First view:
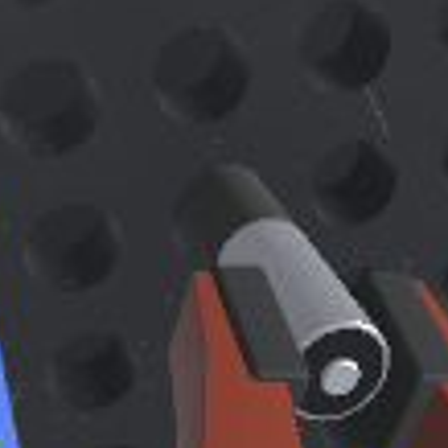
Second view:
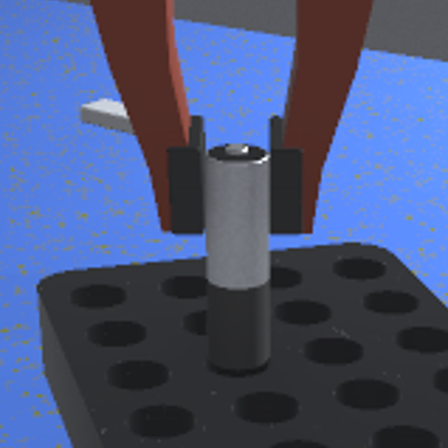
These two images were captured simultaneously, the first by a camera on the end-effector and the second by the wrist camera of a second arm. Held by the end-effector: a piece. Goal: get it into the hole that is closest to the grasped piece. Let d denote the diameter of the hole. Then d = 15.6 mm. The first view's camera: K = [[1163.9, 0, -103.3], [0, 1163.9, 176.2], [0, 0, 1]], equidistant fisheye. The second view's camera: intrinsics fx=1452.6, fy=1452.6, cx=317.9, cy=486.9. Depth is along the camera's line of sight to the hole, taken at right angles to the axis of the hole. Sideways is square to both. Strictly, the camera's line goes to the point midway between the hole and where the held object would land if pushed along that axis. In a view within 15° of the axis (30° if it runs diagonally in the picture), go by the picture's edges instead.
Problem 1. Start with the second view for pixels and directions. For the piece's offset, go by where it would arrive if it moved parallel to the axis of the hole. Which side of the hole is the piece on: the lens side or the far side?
the far side
